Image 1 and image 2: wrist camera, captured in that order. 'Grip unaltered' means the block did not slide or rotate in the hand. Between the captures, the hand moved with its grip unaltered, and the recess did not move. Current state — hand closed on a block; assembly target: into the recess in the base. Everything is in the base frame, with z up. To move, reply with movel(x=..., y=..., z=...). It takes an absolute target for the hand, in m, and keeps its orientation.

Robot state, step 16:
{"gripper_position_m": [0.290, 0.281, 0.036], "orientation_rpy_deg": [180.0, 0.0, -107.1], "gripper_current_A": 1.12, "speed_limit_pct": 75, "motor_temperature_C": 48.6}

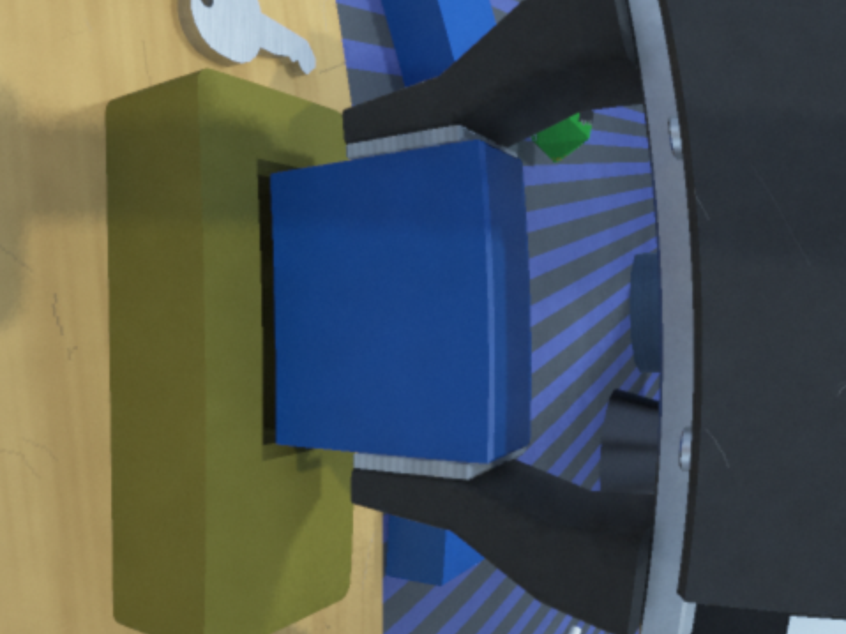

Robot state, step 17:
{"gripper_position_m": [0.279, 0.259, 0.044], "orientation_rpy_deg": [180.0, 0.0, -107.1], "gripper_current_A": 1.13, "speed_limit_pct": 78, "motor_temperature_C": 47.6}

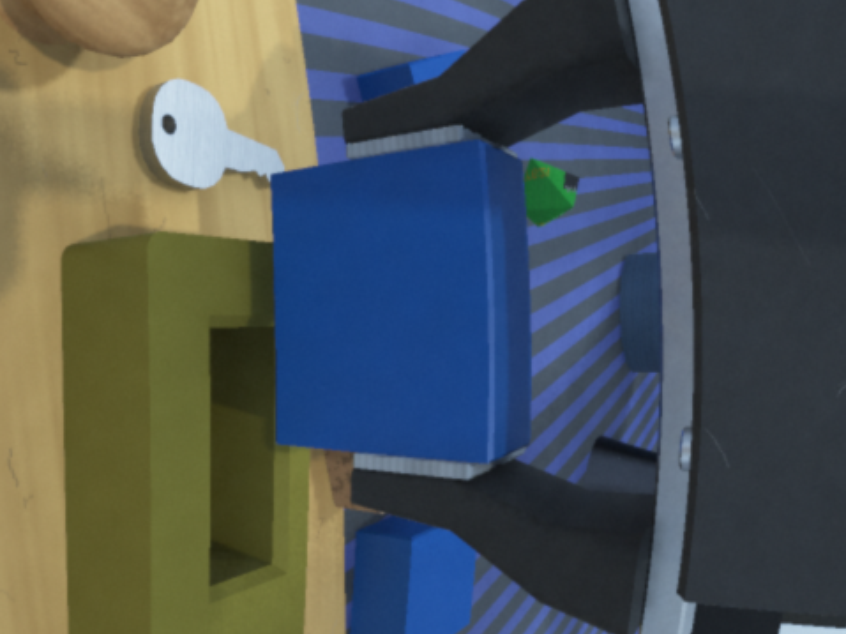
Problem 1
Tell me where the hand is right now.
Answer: [0.279, 0.259, 0.044]

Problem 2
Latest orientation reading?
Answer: [180.0, 0.0, -107.1]

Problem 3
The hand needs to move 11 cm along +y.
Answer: movel(x=0.279, y=0.369, z=0.044)

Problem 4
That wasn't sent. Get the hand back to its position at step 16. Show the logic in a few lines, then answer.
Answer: Now at [0.279, 0.259, 0.044]
Move by [0.011, 0.022, -0.008]
x: 0.279 + 0.011 = 0.290
y: 0.259 + 0.022 = 0.281
z: 0.044 - 0.008 = 0.036
So: movel(x=0.290, y=0.281, z=0.036)
